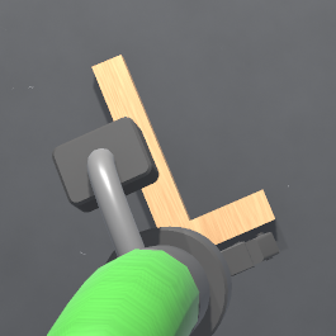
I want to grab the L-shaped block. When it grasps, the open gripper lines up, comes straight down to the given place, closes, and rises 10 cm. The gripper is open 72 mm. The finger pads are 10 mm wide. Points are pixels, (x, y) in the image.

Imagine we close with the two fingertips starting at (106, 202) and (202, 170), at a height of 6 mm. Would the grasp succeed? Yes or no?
Yes
